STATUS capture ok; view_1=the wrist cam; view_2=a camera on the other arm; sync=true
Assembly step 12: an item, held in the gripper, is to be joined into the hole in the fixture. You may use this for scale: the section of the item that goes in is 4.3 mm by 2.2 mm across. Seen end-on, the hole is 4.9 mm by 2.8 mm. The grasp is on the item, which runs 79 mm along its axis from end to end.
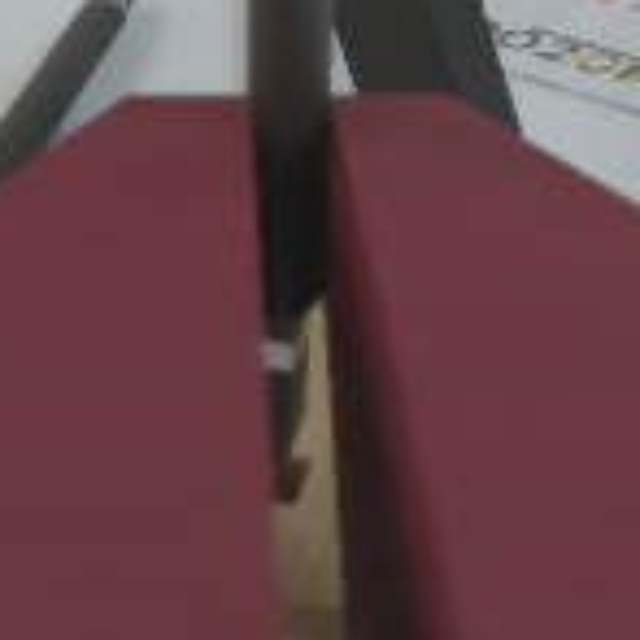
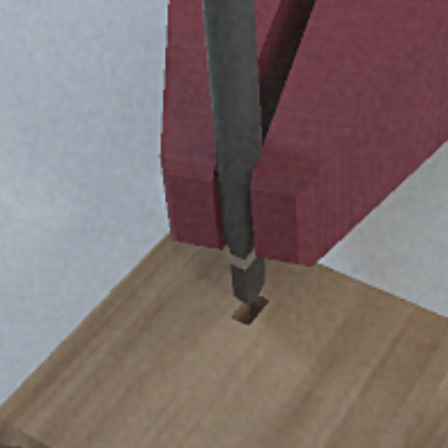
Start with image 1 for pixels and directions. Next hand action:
It's lined up and straight, so guide it straight in.
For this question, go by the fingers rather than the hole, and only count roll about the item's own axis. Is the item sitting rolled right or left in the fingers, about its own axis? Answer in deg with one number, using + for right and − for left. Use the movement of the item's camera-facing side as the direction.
-16
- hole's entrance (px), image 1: [283, 478]
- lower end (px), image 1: [281, 448]
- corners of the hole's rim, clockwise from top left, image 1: [271, 451], [314, 458], [296, 505], [251, 498]
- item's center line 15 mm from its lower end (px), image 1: [285, 235]
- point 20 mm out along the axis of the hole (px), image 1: [290, 193]
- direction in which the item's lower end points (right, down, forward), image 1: [0.00, 0.89, 0.47]
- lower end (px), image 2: [250, 296]
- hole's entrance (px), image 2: [249, 308]
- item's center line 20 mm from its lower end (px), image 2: [241, 177]
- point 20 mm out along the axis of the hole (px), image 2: [241, 191]
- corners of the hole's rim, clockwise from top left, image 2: [251, 291], [269, 300], [248, 325], [229, 316]
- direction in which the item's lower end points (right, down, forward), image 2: [0.04, 0.80, 0.60]
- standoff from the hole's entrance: 2.3 mm
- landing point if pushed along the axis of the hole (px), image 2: [251, 309]
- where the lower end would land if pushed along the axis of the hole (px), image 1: [280, 477]
